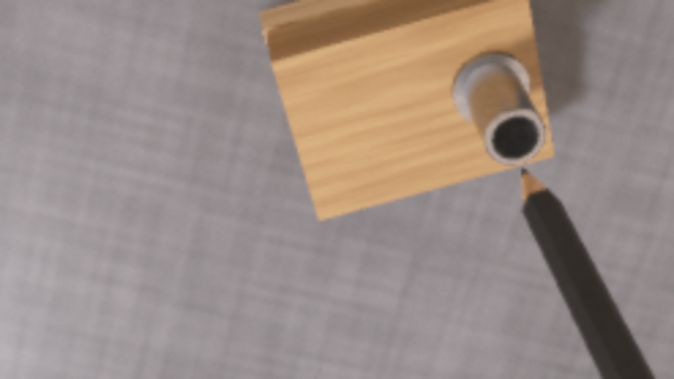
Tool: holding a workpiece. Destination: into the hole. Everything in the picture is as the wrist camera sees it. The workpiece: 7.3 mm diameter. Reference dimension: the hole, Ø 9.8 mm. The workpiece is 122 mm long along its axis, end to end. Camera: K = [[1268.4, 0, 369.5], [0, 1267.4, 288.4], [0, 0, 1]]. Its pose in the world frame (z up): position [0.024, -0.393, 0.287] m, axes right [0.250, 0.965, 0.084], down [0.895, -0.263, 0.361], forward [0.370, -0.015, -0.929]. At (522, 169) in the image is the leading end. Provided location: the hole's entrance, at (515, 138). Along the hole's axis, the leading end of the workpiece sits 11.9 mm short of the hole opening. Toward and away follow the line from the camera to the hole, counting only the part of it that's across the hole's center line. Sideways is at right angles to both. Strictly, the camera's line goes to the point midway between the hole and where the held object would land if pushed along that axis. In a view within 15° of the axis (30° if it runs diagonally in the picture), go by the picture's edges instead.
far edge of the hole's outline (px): (524, 156)
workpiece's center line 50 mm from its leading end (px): (598, 319)
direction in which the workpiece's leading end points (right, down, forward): [-0.14, -0.56, 0.82]
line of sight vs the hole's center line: 31 deg
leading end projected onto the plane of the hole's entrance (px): (508, 140)
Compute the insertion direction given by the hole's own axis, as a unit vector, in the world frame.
[-0.23, 0.00, -0.97]
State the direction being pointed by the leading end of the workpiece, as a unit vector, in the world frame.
[-0.23, 0.00, -0.97]
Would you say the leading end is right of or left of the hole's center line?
left
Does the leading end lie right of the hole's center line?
no
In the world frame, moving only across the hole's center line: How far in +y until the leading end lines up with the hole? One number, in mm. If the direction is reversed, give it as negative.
1.5
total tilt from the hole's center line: 0 deg
